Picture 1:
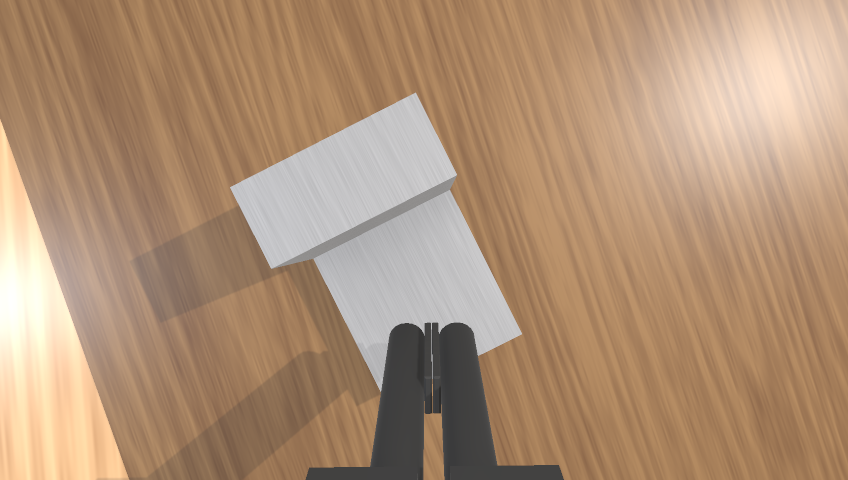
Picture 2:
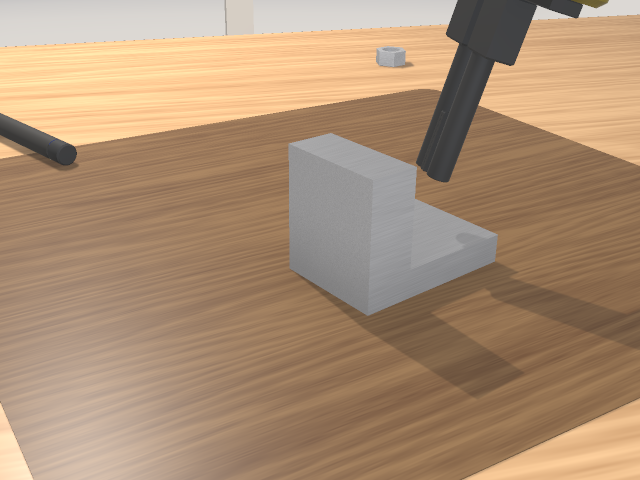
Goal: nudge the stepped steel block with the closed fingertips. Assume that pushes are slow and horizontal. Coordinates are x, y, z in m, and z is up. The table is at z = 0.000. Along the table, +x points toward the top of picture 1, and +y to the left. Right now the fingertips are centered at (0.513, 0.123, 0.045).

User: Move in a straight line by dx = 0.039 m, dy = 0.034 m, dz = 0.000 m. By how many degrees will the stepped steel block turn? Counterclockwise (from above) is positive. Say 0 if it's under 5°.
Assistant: -21
